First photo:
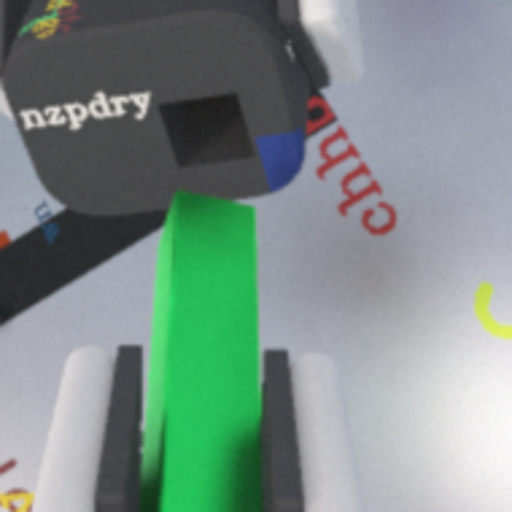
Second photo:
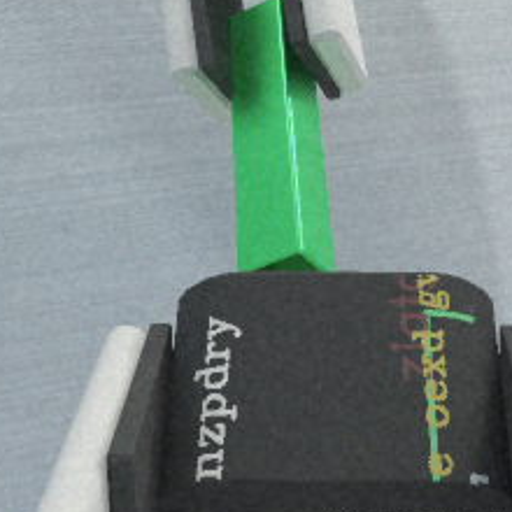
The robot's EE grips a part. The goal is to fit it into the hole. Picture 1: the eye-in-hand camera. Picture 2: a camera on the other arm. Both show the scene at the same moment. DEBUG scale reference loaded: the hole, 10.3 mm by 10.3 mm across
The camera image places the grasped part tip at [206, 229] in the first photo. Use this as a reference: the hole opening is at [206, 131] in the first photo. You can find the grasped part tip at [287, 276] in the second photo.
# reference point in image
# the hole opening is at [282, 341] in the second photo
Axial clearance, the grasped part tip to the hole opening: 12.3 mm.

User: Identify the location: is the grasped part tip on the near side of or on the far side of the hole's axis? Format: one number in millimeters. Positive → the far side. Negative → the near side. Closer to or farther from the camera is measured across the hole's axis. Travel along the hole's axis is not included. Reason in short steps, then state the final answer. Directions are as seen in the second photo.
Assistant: The second photo: tip at [287, 276], hole at [282, 341]
The first photo: tip at [206, 229], hole at [206, 131]
Let g be the gap along the axis, d the offset away from the second photo's camera, and s the offset to the right in the second photo
s ≈ 0.5 mm
In the second photo it looks 8.3 mm out along the axis: 0.89 g - 0.46 d = 8.3
In the first photo it looks 11.7 mm out along the axis: 0.61 g + 0.72 d + 0.34 s = 11.7
Solving: g = 12.2 mm, d = 5.6 mm
=> 5.6
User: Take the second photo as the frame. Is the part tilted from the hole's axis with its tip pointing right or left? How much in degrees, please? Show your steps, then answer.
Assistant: Tip at [287, 276]
30 mm back along its center line: [275, 102]
If it were straight, that would be at [293, 102]
The difference has a component of 17.9 px left
At about 6.62 px/mm, that's 17.9 / 6.62 = 2.7 mm
Its back end leans asin(2.7 / 30) = 5° that way, so its tip points right
=> Right, 5°
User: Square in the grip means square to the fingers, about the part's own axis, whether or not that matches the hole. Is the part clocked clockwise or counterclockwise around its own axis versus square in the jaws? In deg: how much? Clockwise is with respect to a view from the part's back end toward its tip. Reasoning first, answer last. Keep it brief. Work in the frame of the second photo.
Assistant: Across its tip, its midline runs from [255, 288] to [320, 264]
Square in the fingers, that would run from [252, 284] to [323, 268]
So it's rolled about 13° clockwise
=> Clockwise, 13°
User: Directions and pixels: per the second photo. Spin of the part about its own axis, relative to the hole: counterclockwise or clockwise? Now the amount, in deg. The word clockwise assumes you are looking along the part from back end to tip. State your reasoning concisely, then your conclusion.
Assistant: Across its tip, its midline runs from [255, 288] to [320, 264]
Matched to the hole, that would run from [250, 279] to [325, 273]
So it's rolled about 29° clockwise
=> Clockwise, 29°
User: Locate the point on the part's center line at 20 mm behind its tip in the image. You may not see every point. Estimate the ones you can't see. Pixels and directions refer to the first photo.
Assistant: [203, 350]
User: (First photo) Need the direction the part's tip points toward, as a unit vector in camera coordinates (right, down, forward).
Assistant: [0.02, -0.53, 0.84]
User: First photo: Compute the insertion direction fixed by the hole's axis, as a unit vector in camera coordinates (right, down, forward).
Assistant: [0.11, -0.55, 0.83]
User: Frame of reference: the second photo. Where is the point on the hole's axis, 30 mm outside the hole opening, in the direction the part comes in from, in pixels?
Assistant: [288, 144]
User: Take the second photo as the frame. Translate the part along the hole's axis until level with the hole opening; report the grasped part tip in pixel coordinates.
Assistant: [285, 363]
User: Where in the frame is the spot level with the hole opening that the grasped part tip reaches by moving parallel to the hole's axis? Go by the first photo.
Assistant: [216, 165]
